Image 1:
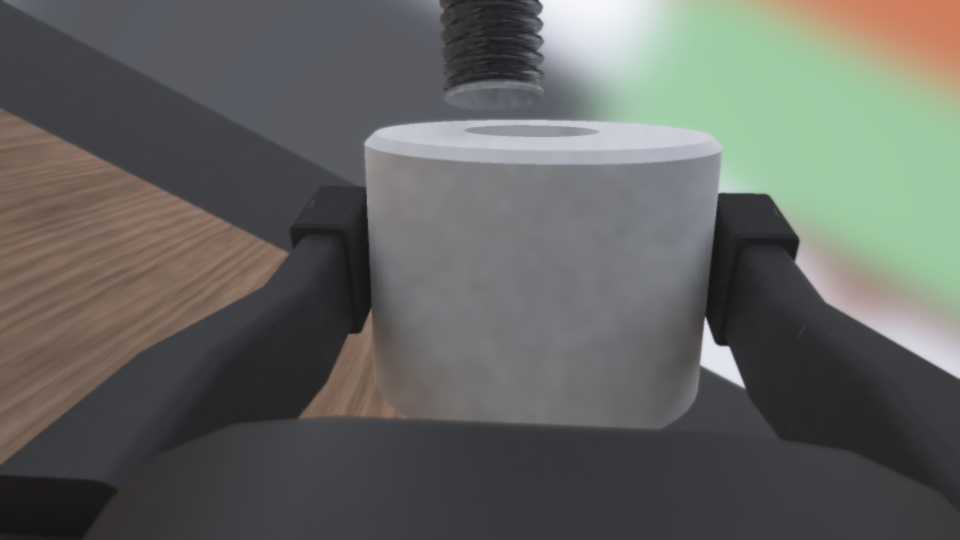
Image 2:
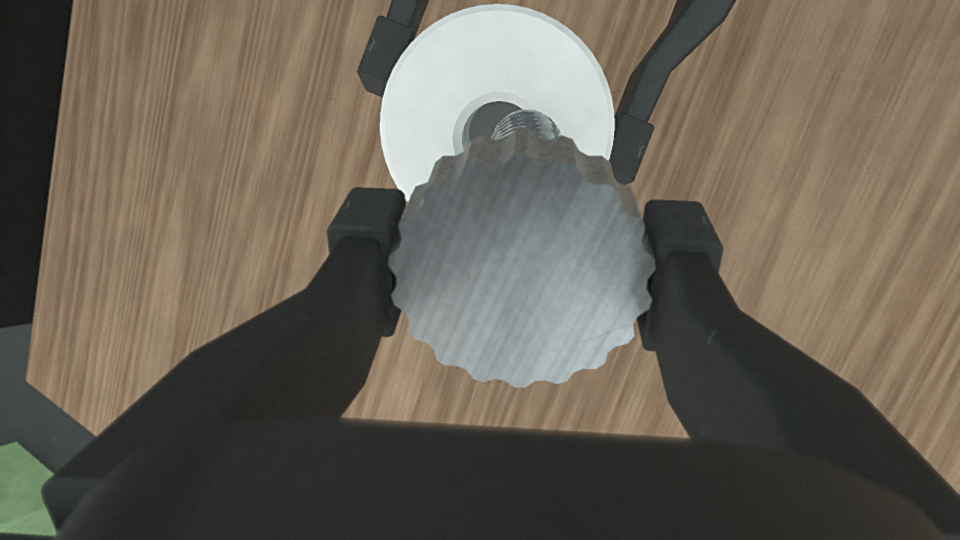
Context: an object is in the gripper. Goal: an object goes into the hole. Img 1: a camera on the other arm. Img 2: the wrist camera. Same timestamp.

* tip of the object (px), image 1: (493, 99)
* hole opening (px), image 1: (531, 130)
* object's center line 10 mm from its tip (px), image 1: (492, 33)
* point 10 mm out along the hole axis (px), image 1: (533, 63)
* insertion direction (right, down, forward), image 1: [-0.01, 0.96, 0.29]
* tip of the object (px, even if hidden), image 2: (526, 143)
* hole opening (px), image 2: (499, 140)
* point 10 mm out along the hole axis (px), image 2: (498, 143)
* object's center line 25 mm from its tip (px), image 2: (524, 186)
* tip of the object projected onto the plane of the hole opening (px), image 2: (526, 141)
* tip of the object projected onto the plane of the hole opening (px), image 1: (493, 131)

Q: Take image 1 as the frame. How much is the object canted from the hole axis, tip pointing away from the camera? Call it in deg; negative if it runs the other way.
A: -15.1

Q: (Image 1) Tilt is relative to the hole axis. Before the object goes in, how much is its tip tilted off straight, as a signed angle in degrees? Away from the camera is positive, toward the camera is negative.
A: -15.1°

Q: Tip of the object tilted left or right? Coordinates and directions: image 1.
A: Right

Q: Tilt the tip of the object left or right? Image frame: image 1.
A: Left

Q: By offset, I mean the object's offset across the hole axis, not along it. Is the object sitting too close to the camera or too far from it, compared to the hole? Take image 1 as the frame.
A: Too close

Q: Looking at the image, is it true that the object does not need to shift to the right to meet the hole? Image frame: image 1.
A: No

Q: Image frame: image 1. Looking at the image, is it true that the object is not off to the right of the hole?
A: Yes

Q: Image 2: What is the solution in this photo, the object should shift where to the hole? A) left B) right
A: A

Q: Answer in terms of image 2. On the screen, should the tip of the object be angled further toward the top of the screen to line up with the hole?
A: No

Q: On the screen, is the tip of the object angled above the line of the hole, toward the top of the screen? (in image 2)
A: Yes
